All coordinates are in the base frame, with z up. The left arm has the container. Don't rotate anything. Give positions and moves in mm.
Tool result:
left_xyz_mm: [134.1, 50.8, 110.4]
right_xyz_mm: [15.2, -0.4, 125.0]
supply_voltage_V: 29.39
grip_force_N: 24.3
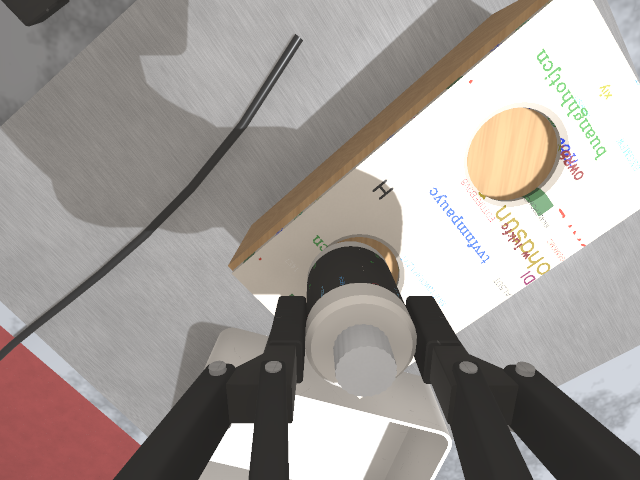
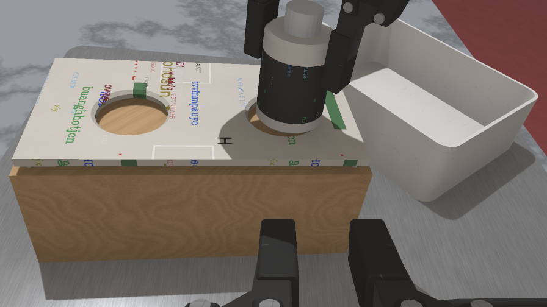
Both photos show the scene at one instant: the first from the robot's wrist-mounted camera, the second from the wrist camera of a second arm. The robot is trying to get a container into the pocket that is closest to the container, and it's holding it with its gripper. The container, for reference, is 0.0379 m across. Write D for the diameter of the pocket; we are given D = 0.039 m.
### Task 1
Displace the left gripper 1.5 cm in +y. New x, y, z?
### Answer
[134.1, 65.8, 110.4]
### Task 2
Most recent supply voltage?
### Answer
29.39 V
